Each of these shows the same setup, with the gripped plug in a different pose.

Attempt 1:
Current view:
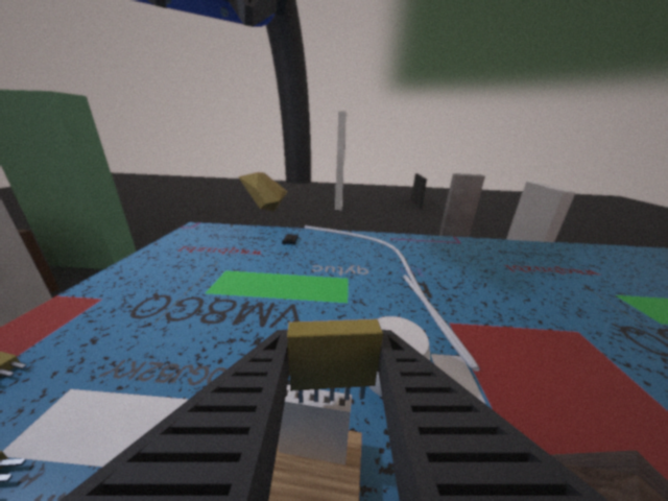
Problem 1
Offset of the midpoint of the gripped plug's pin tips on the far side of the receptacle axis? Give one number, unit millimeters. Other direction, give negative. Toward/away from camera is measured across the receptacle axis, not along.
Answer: -2.7
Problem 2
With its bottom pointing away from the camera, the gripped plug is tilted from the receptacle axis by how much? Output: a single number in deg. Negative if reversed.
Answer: 0
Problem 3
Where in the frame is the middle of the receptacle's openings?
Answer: [313, 397]
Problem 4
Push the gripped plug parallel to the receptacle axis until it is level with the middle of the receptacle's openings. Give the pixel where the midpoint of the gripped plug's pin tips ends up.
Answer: [331, 404]

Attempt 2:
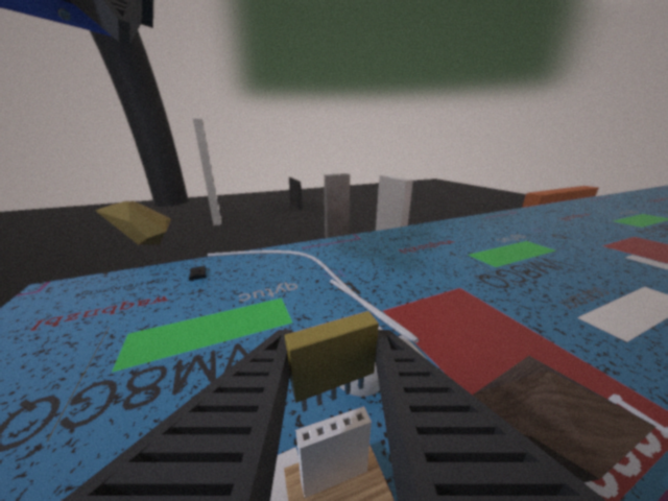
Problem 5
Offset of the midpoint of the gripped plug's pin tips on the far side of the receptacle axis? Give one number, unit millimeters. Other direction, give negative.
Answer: +0.1
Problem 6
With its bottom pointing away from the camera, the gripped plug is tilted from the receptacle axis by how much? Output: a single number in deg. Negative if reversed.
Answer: +3
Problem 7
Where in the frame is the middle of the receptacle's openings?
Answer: [334, 425]
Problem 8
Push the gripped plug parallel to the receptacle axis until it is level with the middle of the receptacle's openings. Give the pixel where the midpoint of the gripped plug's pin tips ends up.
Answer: [333, 425]

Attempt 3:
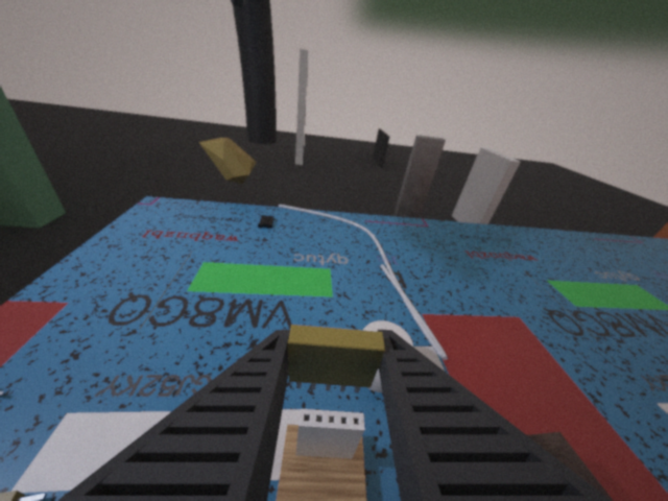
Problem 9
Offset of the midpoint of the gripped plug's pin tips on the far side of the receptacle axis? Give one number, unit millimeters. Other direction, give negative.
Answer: -1.5
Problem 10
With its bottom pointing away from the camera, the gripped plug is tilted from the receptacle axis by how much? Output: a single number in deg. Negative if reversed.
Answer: +3
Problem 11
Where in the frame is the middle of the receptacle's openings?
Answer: [332, 419]
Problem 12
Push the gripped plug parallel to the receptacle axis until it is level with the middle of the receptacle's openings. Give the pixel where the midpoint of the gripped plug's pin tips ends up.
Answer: [321, 420]

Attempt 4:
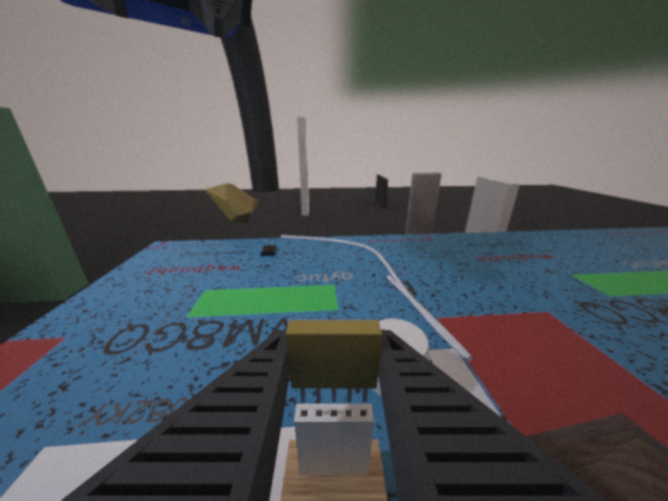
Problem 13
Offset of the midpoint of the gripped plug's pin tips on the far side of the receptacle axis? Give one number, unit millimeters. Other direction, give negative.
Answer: 0.0
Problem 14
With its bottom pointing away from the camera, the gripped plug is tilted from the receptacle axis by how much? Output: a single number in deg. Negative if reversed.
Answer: 0
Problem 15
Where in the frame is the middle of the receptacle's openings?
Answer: [334, 412]
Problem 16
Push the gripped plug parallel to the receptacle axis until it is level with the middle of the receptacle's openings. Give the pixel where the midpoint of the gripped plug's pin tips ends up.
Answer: [334, 412]

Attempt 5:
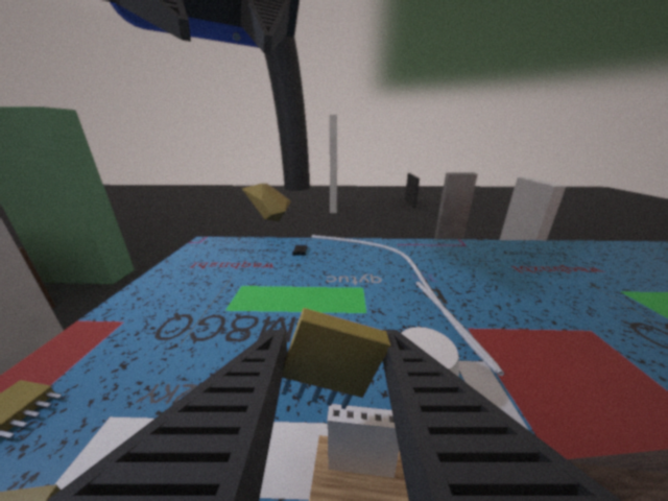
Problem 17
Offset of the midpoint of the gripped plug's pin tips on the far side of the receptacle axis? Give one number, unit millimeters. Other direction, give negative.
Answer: -4.7
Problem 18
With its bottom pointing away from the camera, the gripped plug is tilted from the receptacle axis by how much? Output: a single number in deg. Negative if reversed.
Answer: -5
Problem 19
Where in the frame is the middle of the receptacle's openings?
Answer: [364, 415]
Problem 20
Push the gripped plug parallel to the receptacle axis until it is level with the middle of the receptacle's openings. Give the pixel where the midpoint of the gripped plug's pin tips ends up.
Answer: [315, 427]

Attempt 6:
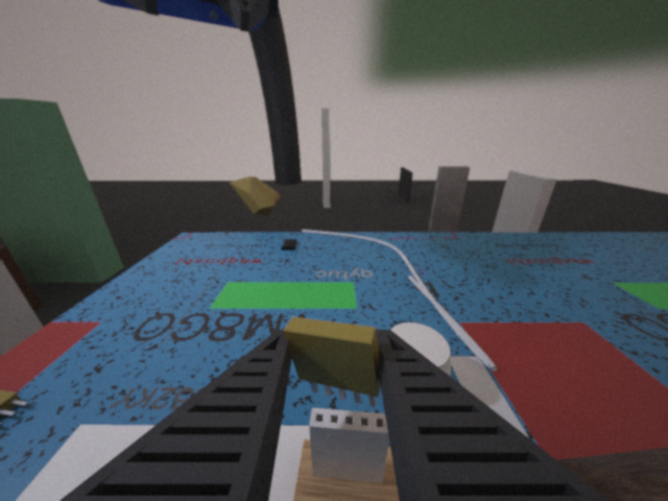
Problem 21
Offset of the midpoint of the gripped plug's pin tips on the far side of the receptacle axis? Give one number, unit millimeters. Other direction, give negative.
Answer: +2.8
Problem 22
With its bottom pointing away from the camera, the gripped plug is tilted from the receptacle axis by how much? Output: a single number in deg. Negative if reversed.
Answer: +2
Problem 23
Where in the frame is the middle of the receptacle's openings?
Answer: [349, 420]
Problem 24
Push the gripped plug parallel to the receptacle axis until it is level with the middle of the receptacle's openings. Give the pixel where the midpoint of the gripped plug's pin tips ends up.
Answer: [343, 411]

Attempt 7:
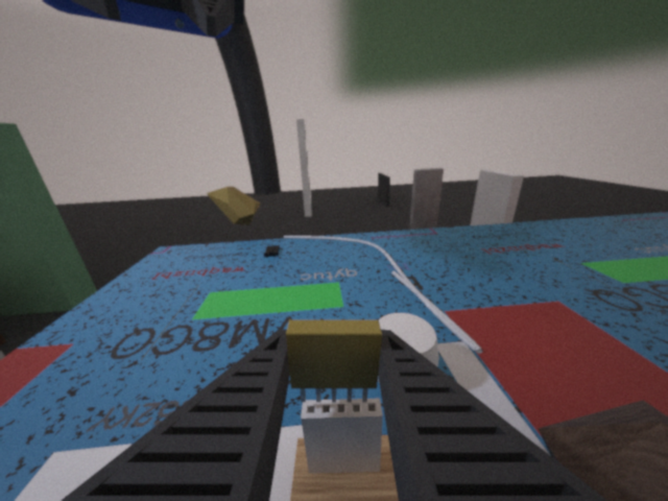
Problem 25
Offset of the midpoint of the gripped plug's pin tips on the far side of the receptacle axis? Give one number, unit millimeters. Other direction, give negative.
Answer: +0.9
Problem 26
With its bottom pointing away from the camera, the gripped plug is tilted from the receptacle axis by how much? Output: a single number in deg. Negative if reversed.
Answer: 0
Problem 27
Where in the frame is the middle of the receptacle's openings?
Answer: [341, 408]
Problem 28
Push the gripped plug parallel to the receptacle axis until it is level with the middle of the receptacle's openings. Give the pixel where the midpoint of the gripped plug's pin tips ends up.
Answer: [334, 405]

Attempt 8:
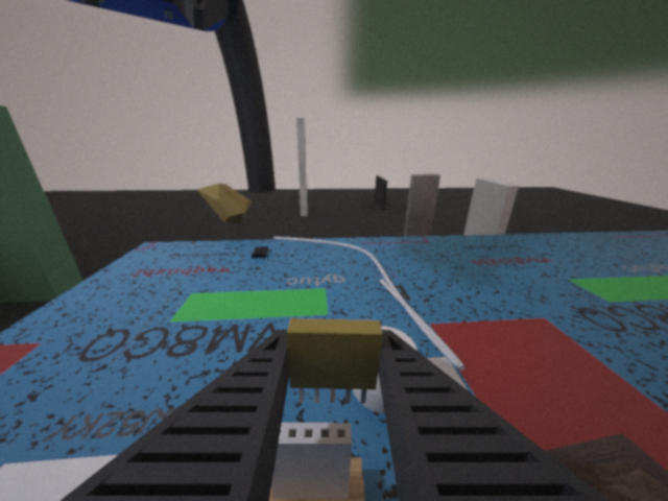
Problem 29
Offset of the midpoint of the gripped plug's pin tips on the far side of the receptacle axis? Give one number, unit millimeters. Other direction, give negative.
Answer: +6.5
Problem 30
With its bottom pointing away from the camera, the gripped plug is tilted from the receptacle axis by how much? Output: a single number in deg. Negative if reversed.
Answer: -1
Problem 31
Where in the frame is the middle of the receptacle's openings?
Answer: [309, 432]
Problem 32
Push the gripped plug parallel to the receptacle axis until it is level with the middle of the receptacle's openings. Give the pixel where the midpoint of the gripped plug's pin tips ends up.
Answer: [332, 411]
